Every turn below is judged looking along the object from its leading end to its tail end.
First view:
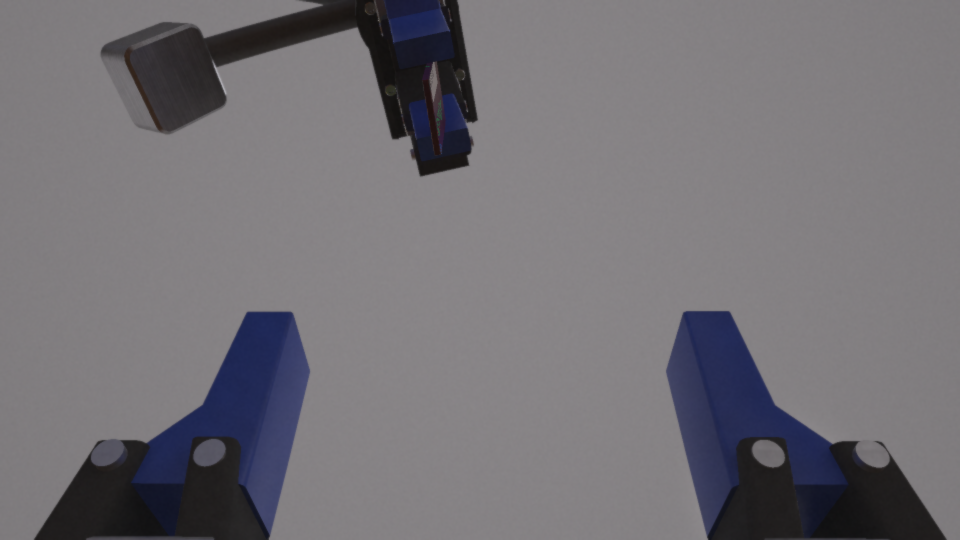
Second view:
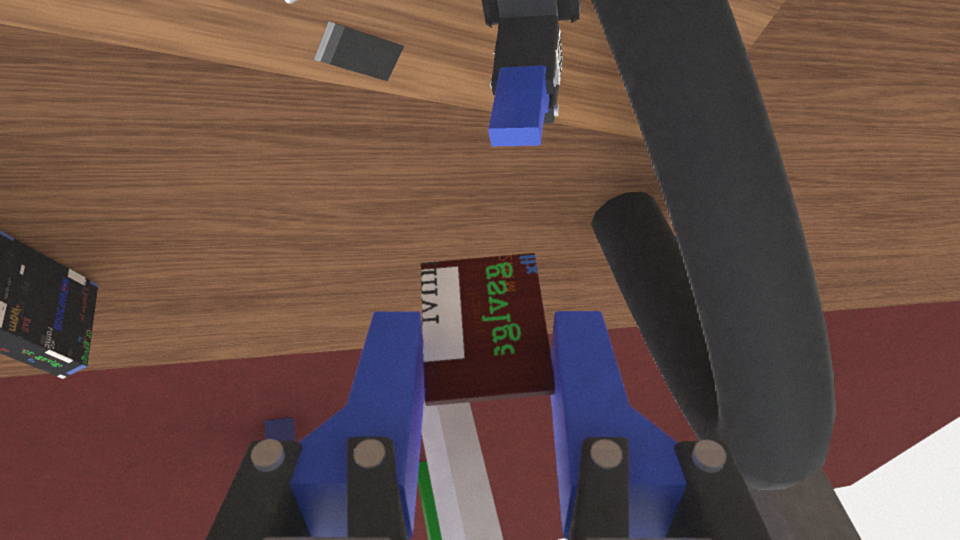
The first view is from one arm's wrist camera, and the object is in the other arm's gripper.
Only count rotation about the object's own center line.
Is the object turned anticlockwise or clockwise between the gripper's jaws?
clockwise

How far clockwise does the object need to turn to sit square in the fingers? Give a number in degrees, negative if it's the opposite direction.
-2
